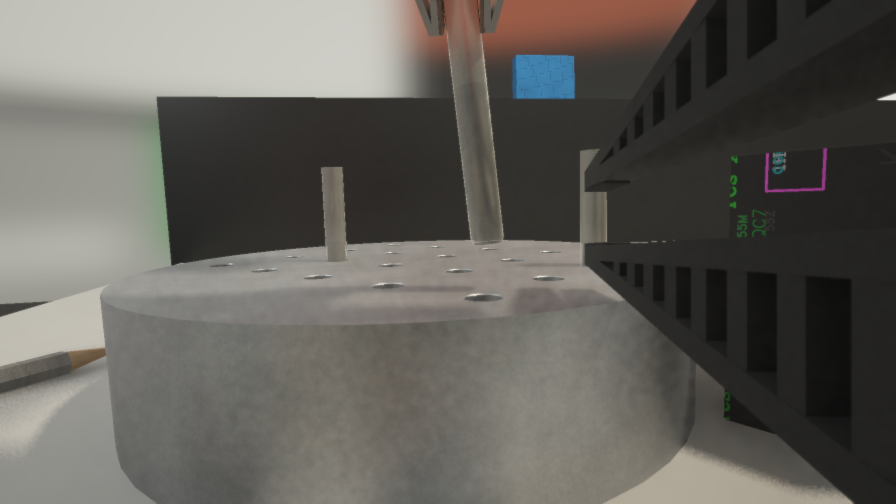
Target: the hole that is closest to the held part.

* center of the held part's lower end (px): [487, 242]
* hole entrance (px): [483, 297]
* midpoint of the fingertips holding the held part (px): [462, 30]
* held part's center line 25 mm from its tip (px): [476, 143]
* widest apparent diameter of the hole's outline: 39 px
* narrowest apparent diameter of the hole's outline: 8 px
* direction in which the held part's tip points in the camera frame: [0.12, 0.99, 0.11]
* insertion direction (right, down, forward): [0.03, 0.99, 0.10]
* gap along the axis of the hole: 12 mm
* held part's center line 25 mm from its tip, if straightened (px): [485, 143]
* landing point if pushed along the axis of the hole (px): [488, 288]
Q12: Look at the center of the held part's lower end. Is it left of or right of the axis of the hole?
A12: right
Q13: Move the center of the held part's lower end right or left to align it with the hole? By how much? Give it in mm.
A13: 1 mm left
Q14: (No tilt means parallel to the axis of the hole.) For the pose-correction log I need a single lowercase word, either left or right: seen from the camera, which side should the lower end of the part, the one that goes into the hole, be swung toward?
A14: left
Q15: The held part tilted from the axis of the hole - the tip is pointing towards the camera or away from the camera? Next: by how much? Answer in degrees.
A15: 1° away
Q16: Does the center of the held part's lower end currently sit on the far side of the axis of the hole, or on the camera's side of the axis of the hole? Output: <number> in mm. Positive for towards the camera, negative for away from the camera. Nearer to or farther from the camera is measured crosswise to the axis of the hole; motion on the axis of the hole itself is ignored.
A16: -11
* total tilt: 5°
